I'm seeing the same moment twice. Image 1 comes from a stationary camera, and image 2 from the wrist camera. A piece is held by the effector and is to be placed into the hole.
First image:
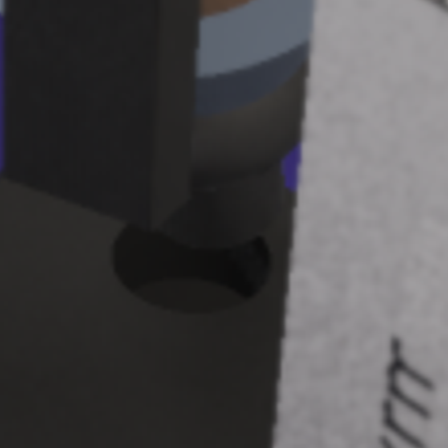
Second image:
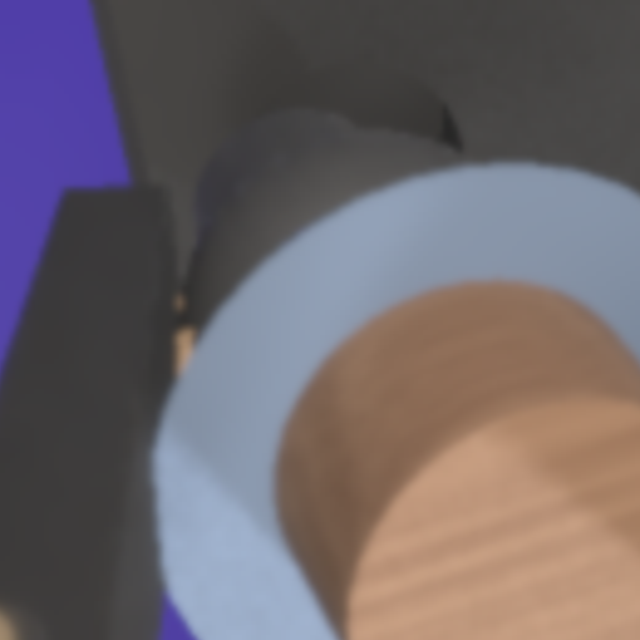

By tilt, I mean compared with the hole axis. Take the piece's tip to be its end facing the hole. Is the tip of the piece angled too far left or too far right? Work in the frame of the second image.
Too far left

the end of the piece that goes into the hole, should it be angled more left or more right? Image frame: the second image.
right

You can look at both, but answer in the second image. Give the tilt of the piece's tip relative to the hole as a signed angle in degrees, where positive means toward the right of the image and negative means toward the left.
-10°

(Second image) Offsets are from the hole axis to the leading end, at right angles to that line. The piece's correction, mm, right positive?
4 mm

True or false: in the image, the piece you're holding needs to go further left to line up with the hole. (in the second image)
False

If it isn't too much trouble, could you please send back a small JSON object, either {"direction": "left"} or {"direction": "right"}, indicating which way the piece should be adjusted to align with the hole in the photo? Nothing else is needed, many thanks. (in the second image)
{"direction": "right"}

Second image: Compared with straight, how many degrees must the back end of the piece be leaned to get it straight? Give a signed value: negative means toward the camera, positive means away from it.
-6°
